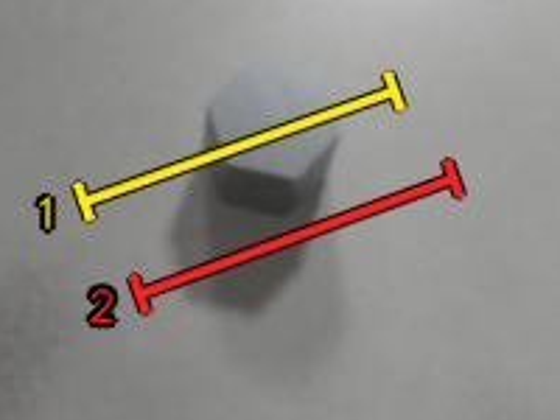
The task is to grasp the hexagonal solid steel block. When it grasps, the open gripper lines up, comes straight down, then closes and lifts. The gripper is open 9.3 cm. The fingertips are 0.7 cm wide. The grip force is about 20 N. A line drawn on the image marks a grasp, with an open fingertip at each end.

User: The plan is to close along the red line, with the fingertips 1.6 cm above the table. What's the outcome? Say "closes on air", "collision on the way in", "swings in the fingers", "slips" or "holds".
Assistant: closes on air
